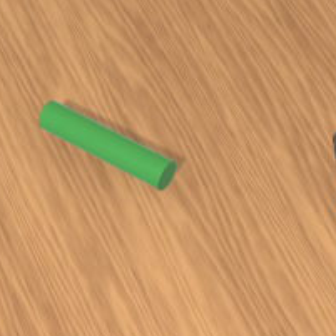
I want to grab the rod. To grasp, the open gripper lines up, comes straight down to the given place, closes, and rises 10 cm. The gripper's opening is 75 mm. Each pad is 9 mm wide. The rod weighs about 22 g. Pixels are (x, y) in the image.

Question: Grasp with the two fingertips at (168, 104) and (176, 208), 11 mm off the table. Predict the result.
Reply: It slips out as the fingers close.
